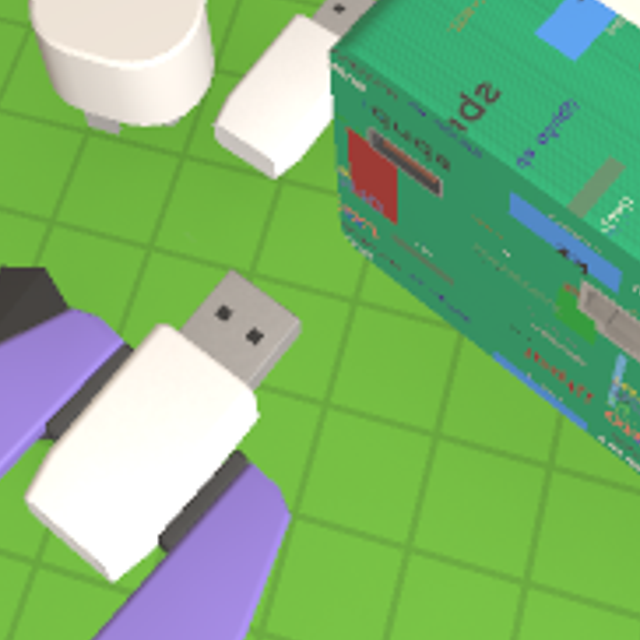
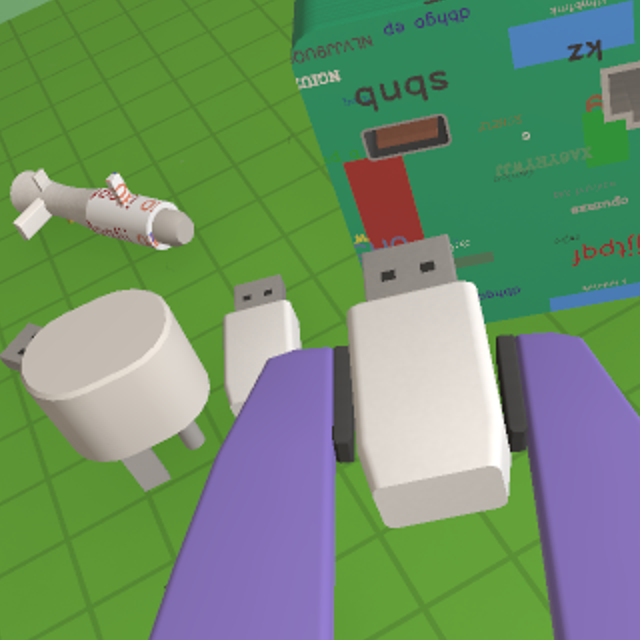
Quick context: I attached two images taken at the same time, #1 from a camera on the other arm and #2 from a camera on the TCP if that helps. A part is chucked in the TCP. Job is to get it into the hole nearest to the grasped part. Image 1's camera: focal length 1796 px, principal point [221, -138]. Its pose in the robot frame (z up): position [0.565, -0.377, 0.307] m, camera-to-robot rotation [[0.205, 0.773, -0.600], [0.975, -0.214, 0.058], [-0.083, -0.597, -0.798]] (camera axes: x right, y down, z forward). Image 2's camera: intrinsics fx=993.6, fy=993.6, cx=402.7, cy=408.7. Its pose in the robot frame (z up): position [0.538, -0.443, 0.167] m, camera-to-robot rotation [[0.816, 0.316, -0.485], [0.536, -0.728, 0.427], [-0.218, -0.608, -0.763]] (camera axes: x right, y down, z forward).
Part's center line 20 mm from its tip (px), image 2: [422, 362]
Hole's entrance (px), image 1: [404, 162]
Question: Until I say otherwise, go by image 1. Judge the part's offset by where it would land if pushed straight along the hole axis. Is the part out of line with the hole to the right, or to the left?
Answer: left
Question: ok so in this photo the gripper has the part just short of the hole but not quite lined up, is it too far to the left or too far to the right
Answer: too far to the left
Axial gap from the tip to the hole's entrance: 28.7 mm
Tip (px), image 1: [266, 299]
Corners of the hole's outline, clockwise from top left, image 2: [362, 132], [443, 115], [449, 142], [370, 159]
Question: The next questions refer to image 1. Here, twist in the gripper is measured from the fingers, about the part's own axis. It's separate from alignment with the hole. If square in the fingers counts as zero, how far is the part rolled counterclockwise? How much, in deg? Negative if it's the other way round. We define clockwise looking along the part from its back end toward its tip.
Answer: +9
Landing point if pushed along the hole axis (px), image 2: [400, 128]
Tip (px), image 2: [407, 254]
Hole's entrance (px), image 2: [406, 137]
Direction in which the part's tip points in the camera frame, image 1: [0.63, -0.65, 0.42]
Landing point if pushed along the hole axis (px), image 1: [401, 154]
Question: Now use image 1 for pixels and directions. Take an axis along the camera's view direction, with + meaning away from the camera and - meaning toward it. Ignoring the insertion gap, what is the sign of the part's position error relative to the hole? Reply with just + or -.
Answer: -
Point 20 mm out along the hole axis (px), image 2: [411, 222]
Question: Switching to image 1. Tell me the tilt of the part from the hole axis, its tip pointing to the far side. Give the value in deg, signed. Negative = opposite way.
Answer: +1
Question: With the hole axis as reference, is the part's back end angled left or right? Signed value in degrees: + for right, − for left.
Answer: +3
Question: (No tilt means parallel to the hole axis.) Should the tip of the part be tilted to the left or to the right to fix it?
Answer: The tip should be tilted to the right.
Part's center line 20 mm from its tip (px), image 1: [171, 414]
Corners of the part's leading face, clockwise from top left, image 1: [231, 267], [301, 318], [302, 331], [233, 280]
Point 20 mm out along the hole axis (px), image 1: [312, 262]
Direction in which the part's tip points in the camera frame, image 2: [-0.09, -0.77, 0.64]
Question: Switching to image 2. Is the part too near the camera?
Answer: Yes
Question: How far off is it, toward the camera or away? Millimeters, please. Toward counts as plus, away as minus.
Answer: +1.8 mm
